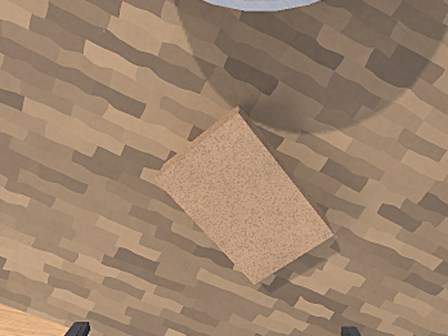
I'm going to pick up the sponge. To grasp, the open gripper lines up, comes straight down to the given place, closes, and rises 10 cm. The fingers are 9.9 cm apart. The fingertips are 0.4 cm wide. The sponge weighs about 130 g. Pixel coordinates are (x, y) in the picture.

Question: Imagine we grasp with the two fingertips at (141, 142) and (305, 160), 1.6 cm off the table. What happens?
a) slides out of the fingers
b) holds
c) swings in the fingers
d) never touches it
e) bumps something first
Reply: a
